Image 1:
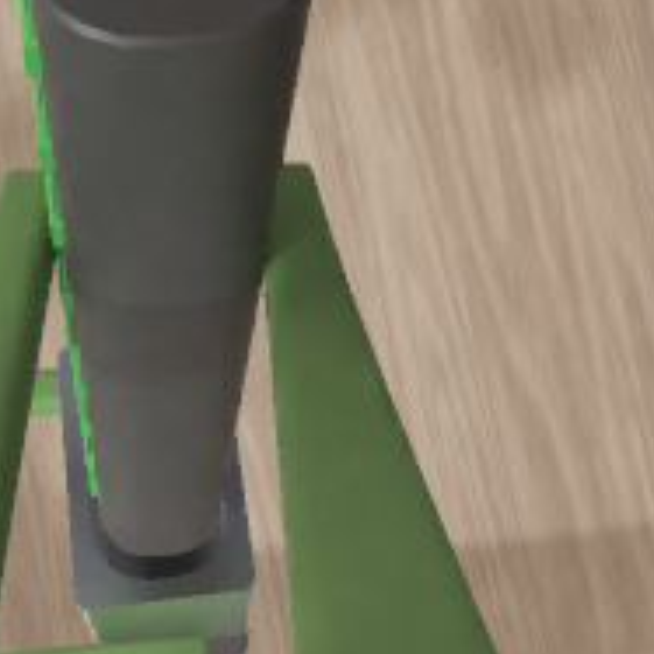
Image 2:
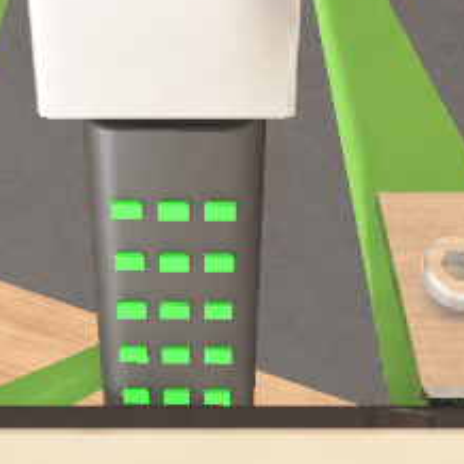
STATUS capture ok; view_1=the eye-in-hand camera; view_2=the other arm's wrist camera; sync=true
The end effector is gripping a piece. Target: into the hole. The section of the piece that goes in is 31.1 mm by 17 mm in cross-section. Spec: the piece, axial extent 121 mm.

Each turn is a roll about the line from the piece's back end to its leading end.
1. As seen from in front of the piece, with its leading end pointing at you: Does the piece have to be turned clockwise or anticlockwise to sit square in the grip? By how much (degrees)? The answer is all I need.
6 deg anticlockwise
